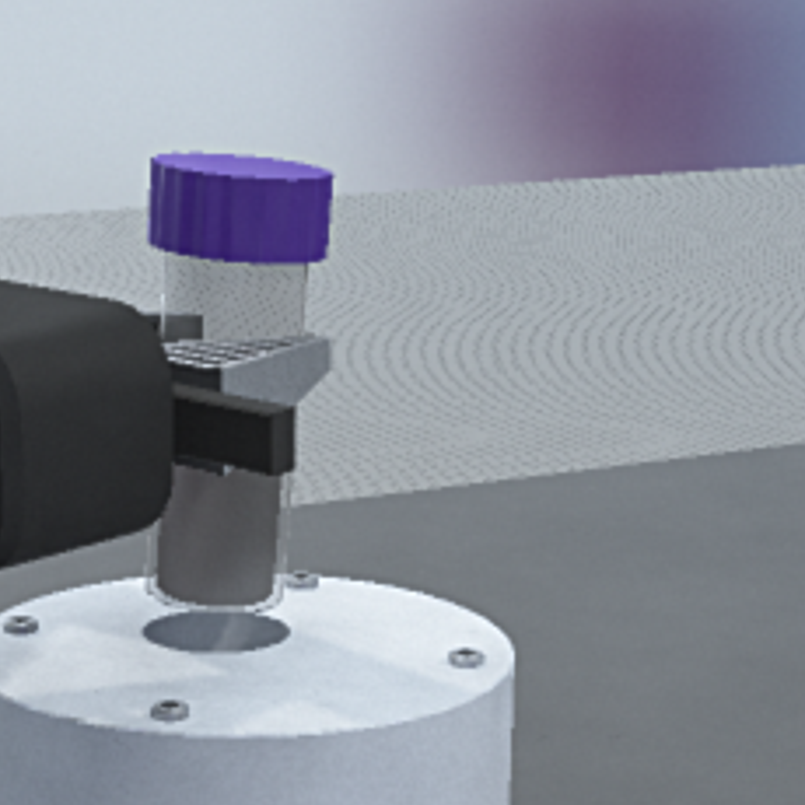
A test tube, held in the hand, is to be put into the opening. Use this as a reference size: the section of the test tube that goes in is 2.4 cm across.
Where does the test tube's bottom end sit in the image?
(213, 597)
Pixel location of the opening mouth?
(216, 631)
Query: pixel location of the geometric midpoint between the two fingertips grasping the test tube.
(256, 340)
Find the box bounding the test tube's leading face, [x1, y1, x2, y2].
[152, 580, 275, 614]
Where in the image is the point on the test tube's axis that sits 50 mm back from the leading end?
(233, 308)
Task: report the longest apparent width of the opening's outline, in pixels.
148 px
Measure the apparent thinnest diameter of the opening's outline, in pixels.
43 px
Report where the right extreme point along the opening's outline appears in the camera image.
(290, 631)
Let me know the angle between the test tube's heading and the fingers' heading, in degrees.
93 degrees
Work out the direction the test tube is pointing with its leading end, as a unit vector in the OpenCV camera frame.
[-0.09, 0.93, 0.35]
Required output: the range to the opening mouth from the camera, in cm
49.6 cm
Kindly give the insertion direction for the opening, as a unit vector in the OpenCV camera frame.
[-0.02, 0.93, 0.37]
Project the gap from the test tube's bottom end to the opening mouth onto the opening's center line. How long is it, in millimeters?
6.1 mm
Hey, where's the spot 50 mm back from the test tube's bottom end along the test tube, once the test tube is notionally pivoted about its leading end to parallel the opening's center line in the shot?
(211, 308)
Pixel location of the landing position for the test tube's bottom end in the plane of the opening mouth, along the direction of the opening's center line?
(214, 631)
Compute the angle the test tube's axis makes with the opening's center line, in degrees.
4 degrees
